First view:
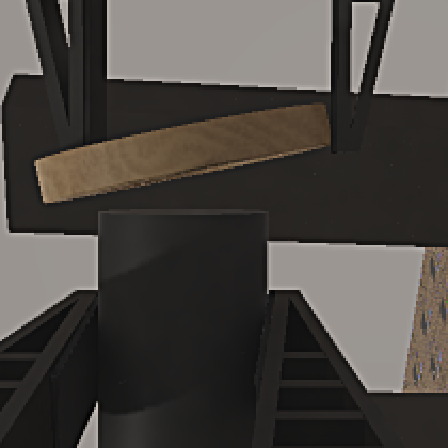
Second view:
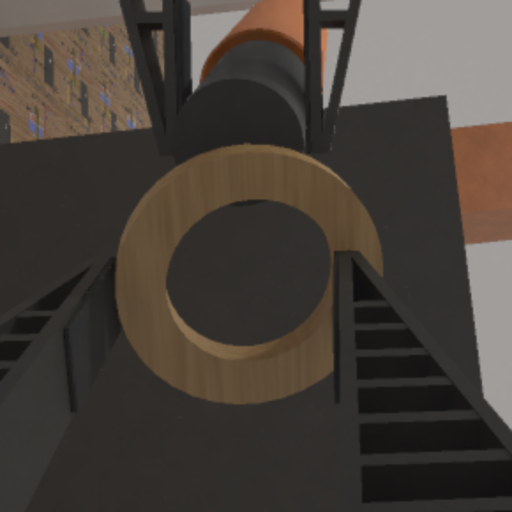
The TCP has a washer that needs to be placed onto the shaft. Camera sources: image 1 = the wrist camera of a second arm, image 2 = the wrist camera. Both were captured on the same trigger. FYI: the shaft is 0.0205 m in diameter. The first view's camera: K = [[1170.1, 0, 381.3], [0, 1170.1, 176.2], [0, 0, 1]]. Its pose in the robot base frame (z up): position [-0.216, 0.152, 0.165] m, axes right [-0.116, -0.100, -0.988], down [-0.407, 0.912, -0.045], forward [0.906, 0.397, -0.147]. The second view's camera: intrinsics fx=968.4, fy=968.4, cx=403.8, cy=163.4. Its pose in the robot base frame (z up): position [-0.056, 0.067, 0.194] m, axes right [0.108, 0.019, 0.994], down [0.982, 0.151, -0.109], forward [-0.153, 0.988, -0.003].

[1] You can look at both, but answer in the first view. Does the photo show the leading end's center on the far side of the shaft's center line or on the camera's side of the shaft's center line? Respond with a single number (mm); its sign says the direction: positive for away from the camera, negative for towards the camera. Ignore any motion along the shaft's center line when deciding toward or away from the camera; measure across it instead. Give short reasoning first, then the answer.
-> The first view: leading end at (191, 173), shaft at (184, 211)
The second view: leading end at (249, 269), shaft at (237, 143)
Let g be the gap along the axis, d the offset away from the first view's camera, and s the offset to the right in the first view
s ≈ 0.9 mm
In the first view it looks 5.3 mm out along the axis: 1.0 g + 0.04 d = 5.3
In the second view it looks 17.4 mm out along the axis: 0.25 g + 0.82 d + 0.52 s = 17.4
Solving: g = 4.5 mm, d = 19.3 mm
Answer: 19.3
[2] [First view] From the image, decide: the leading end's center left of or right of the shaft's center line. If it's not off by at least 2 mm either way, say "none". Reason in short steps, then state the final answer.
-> Leading end at (191, 173), shaft at (184, 211)
Gap along the axis ≈ 4.6 mm
Pushed straight on, it lands at (191, 206)
Its miss has a component of 7.0 px right
Scale that way ≈ 7.73 px/mm
Offset = 7.0 / 7.73 = 0.9 mm
Answer: none
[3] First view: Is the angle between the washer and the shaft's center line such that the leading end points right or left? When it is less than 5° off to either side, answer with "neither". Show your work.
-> Leading end at (191, 173)
10 mm back along its center line: (176, 103)
If it were straight, that would be at (191, 101)
The difference has a component of 15.0 px left
At about 7.29 px/mm, that's 15.0 / 7.29 = 2.1 mm
Its rear end leans asin(2.1 / 10) = 12° that way, so its leading end points right
Answer: right
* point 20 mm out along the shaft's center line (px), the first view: (184, 49)
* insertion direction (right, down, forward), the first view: [0.00, 1.00, 0.01]
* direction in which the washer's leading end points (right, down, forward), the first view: [0.20, 0.98, 0.02]
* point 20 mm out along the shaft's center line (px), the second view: (223, 176)
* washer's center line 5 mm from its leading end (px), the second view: (253, 280)
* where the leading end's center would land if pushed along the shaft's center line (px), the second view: (252, 259)
